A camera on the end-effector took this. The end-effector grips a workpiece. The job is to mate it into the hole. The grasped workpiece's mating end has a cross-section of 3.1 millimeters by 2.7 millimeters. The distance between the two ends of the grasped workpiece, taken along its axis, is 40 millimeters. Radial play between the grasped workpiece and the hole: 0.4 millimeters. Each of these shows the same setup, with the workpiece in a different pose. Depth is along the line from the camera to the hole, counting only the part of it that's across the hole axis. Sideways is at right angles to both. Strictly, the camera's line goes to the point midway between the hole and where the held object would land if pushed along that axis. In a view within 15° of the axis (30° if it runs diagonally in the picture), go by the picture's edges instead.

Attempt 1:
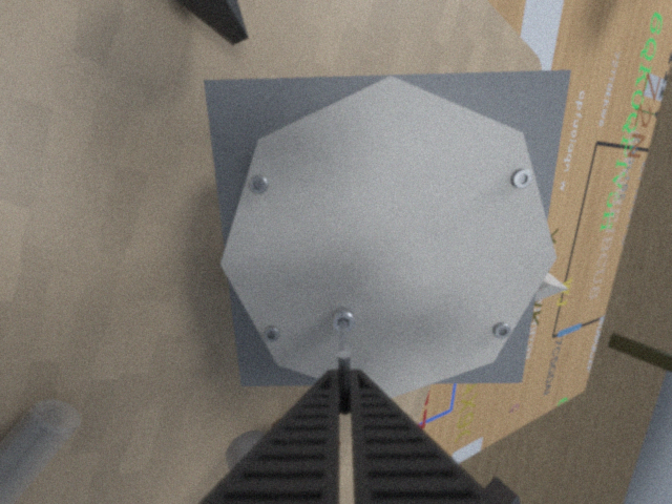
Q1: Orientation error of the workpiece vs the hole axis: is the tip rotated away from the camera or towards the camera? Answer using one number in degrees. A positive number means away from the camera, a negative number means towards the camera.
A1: 0.0
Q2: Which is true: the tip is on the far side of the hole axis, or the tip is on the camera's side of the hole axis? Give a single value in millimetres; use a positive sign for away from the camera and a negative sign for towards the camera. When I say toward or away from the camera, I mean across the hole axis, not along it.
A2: 0.0
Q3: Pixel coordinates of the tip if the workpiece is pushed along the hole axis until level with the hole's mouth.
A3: (343, 323)

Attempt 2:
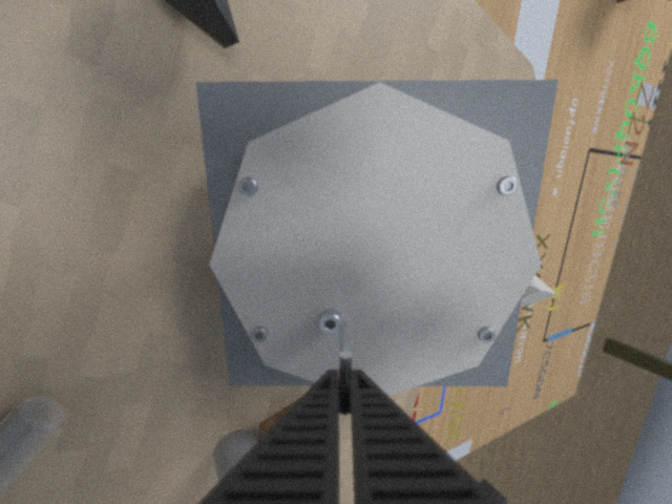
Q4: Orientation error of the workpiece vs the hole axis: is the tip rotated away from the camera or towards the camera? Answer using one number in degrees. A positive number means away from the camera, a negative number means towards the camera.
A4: 0.0
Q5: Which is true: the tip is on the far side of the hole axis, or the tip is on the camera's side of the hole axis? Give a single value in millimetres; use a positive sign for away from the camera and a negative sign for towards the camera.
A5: -1.3
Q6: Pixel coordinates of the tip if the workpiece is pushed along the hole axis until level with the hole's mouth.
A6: (343, 321)

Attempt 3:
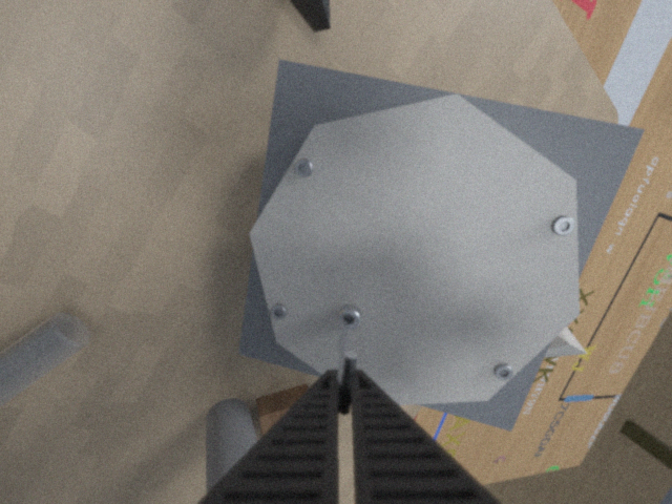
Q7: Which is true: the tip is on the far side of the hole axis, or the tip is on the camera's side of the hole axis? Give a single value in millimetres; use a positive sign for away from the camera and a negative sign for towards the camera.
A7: +0.6
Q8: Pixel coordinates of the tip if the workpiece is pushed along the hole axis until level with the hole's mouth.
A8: (344, 320)

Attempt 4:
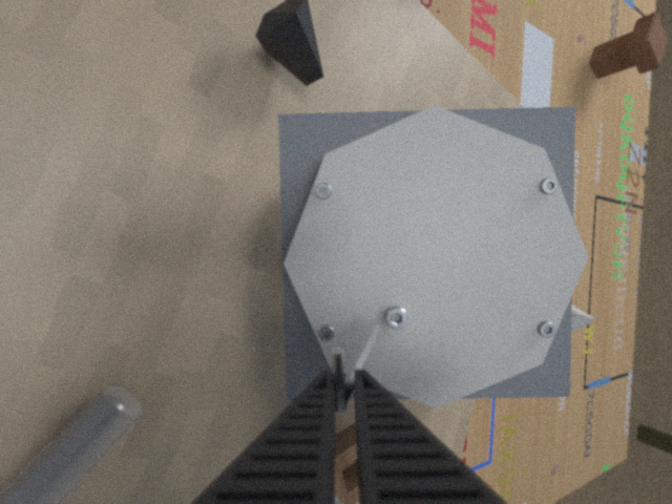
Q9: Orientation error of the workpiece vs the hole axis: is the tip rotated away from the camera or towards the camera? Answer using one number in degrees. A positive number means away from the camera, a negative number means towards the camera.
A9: -1.6
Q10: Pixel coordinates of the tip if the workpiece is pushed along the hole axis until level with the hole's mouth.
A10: (374, 321)

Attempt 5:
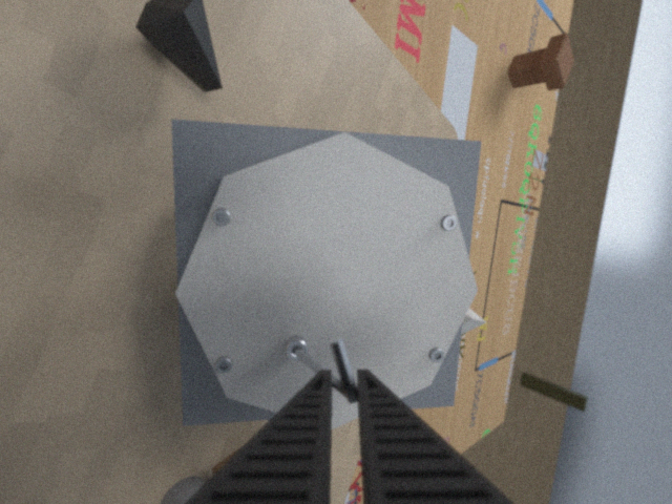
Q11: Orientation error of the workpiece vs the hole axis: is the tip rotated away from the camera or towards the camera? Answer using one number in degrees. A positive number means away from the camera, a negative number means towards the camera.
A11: +8.7
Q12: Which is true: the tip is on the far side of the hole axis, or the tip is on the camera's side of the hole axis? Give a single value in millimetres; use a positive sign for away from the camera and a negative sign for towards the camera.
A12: -2.6
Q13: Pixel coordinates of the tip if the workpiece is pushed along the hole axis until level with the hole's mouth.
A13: (297, 343)
